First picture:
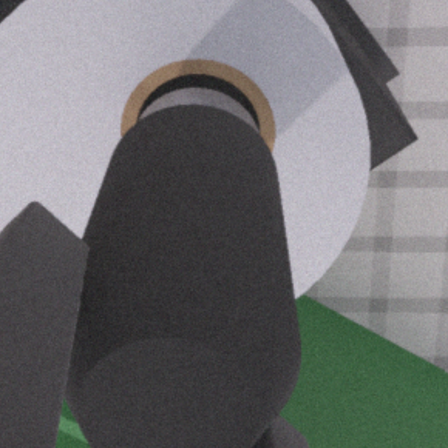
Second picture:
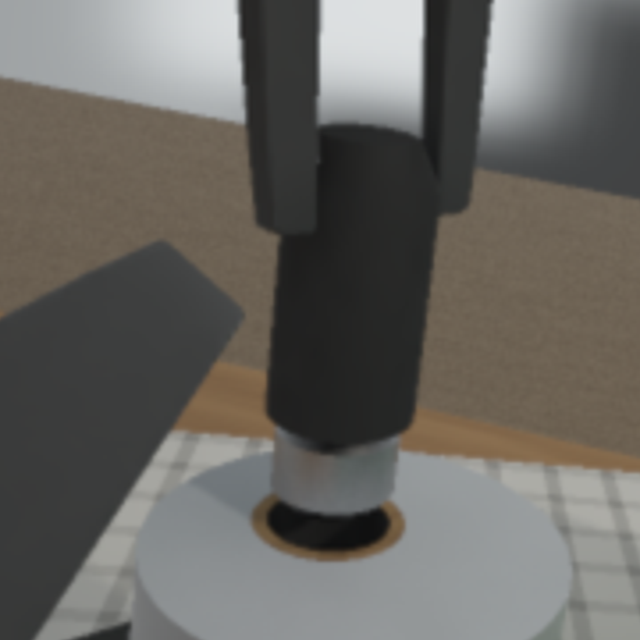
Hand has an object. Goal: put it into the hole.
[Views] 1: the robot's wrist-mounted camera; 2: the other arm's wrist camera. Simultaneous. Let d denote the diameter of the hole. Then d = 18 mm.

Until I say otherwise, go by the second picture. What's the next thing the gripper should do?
It's lined up and straight, so slide it straight in.
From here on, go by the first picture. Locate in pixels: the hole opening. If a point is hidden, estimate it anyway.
[197, 133]
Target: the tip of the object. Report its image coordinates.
[197, 141]
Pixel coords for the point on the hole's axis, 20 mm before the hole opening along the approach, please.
[190, 195]
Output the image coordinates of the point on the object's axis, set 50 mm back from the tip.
[172, 377]
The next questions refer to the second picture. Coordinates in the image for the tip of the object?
[331, 499]
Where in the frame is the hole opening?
[329, 519]
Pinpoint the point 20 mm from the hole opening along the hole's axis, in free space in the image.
[342, 393]
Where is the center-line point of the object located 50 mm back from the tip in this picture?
[366, 164]
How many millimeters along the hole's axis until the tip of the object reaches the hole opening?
3 mm
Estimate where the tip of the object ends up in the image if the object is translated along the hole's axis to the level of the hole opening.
[329, 519]
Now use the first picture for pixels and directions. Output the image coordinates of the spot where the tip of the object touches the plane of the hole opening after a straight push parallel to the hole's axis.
[198, 133]
